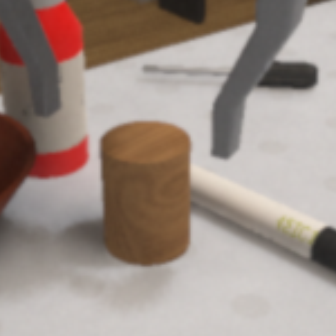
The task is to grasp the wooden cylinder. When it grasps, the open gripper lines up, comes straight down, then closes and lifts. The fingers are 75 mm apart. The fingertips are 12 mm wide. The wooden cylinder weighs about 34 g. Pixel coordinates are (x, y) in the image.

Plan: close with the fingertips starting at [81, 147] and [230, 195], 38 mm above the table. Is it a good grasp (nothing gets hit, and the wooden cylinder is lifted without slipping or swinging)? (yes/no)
yes
